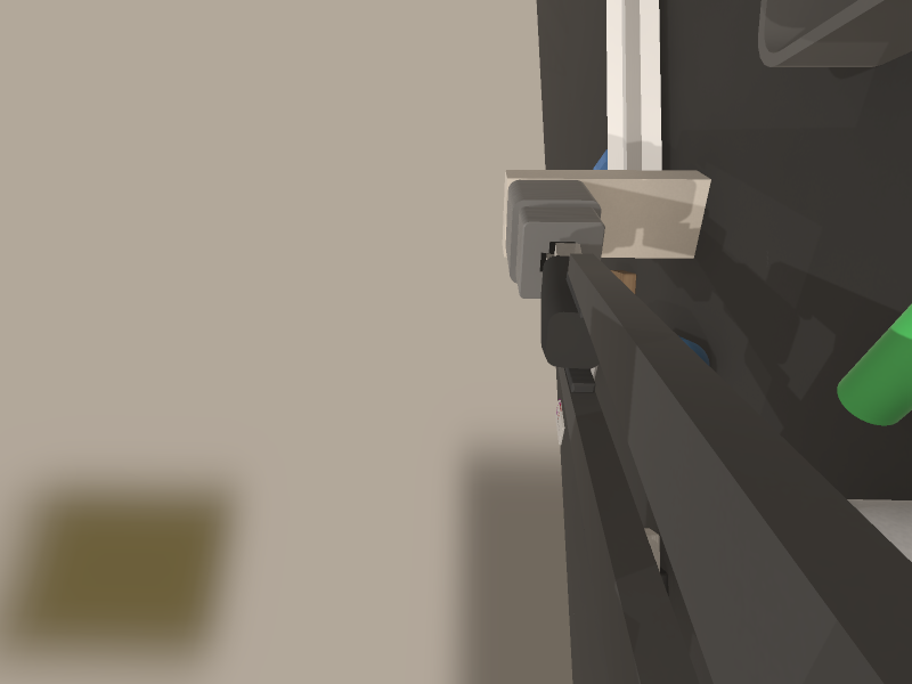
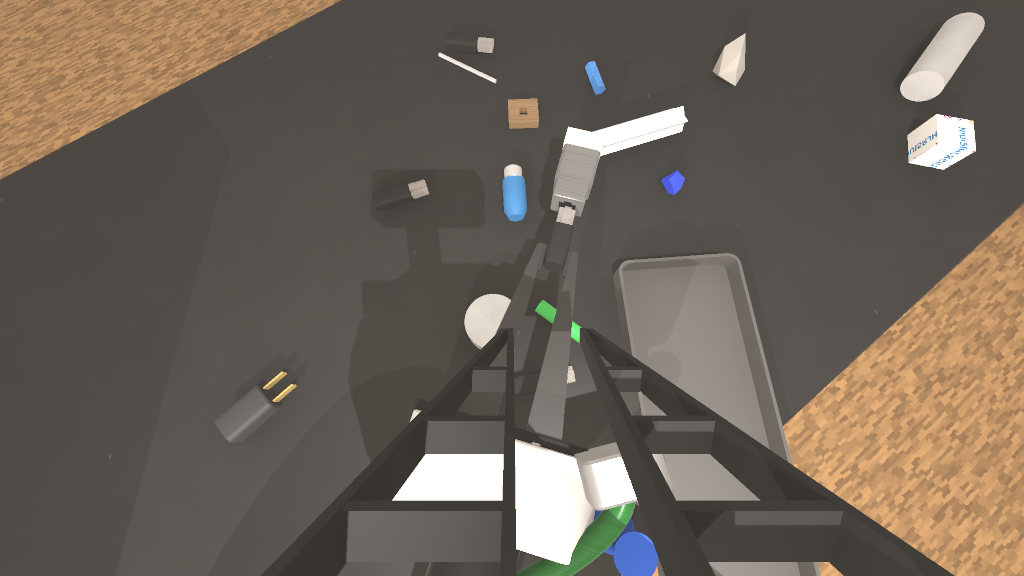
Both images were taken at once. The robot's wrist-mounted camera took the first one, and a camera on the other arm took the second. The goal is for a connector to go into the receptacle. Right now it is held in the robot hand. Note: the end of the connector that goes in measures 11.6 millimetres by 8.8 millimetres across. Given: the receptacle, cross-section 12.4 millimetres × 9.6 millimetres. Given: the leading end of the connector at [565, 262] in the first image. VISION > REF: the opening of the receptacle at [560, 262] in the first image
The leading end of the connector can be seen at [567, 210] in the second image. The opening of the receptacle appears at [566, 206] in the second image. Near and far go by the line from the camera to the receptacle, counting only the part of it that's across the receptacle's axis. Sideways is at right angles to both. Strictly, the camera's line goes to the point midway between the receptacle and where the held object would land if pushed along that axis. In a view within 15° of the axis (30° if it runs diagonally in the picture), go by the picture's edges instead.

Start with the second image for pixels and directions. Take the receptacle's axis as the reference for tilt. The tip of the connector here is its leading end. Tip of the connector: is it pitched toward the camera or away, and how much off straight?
Away, 6°
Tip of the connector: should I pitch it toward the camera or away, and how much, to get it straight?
Toward, 6°
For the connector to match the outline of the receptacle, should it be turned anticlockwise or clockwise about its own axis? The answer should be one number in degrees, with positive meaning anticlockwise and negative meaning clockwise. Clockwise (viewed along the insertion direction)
0
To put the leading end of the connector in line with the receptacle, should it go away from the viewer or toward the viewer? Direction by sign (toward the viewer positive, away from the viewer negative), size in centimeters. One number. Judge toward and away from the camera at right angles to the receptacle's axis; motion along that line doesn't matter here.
0.08
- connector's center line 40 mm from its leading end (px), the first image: [573, 326]
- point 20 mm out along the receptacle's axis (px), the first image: [571, 290]
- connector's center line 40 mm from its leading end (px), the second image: [555, 257]
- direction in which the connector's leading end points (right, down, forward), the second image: [0.26, -0.89, 0.38]
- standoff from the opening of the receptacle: 0.32 cm
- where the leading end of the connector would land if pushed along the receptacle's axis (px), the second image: [568, 207]
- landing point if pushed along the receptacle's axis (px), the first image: [564, 258]
